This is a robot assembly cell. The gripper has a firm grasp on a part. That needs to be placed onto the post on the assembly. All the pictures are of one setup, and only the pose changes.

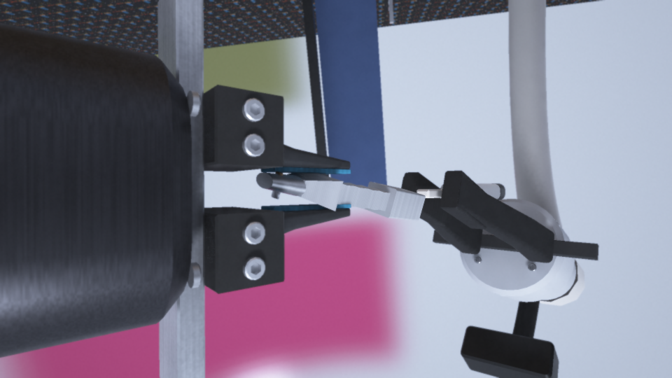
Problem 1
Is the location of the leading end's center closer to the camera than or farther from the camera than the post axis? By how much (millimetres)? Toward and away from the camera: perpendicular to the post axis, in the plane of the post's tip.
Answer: 0.0 mm
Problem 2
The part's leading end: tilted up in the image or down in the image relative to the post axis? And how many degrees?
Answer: Down, 7 degrees
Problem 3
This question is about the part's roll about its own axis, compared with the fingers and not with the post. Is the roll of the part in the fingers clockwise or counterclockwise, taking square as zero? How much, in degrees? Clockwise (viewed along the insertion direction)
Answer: Clockwise, 14 degrees
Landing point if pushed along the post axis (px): x=422, y=203

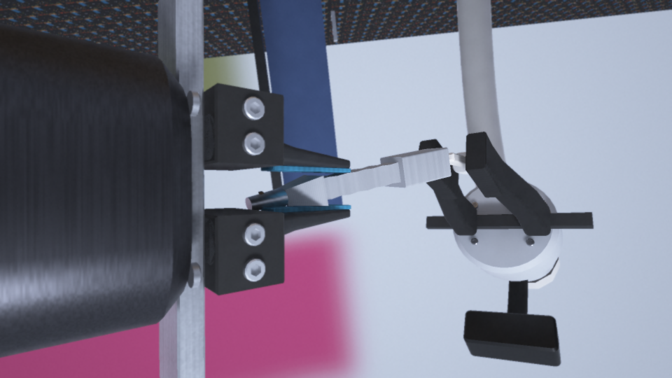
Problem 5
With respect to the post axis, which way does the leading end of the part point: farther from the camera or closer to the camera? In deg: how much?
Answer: Closer, 25 degrees
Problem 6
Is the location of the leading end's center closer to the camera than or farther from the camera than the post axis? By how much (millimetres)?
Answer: Closer, 2.1 mm
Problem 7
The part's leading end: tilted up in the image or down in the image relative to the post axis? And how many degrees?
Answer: Up, 19 degrees
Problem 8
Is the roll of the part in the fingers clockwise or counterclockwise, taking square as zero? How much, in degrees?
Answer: Clockwise, 3 degrees
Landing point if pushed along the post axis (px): x=449, y=164

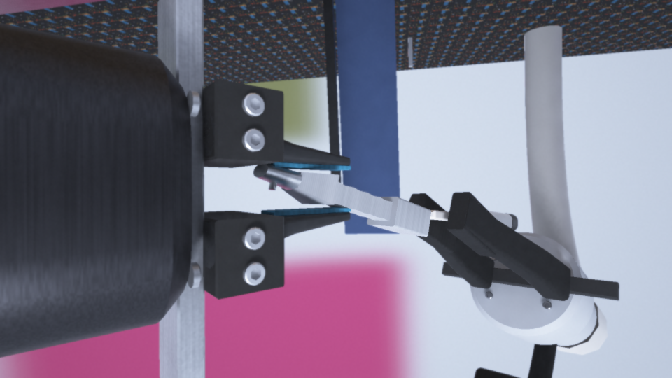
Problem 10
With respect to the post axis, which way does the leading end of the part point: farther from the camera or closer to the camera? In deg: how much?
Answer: Closer, 4 degrees
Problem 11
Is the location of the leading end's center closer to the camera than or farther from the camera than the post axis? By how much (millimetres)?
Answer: Closer, 0.5 mm
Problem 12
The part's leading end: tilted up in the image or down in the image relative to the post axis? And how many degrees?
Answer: Down, 9 degrees
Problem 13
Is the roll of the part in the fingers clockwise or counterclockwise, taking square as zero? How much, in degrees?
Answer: Counterclockwise, 1 degree
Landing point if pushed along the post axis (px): x=428, y=223

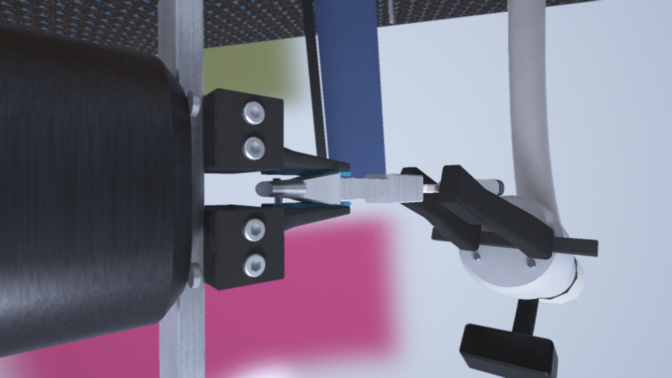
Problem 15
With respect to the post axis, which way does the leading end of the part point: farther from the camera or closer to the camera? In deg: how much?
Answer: 0 degrees
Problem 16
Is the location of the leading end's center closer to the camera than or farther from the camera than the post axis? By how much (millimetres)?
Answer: 0.0 mm
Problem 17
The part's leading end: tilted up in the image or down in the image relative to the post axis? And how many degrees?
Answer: 0 degrees
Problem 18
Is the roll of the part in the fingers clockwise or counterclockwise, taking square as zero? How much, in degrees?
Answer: 0 degrees
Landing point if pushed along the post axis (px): x=419, y=188

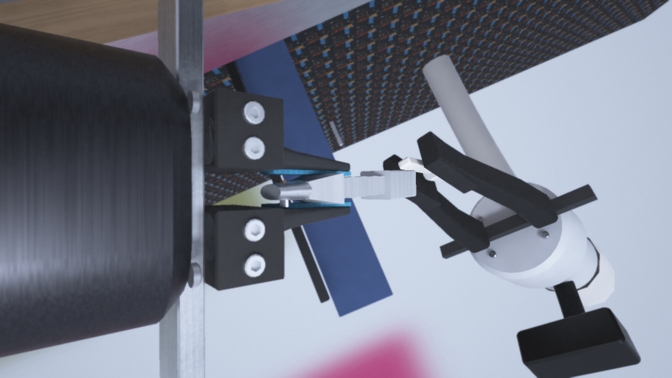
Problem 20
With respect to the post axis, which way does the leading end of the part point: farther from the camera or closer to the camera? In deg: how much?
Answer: Farther, 4 degrees
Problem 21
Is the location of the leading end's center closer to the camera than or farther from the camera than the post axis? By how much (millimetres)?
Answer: Closer, 6.9 mm
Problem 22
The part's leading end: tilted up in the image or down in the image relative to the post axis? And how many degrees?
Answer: Up, 5 degrees
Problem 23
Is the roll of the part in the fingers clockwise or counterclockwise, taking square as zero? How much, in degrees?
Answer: 0 degrees
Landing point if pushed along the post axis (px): x=413, y=184

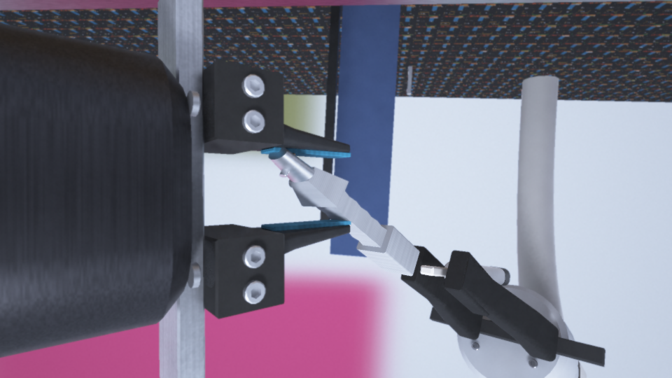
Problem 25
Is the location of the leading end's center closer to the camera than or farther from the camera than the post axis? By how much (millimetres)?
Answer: Farther, 2.7 mm
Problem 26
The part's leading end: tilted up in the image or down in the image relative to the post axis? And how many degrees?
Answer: Down, 20 degrees
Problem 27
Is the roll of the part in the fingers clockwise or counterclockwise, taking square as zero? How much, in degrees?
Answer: 0 degrees
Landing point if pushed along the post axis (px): x=420, y=263
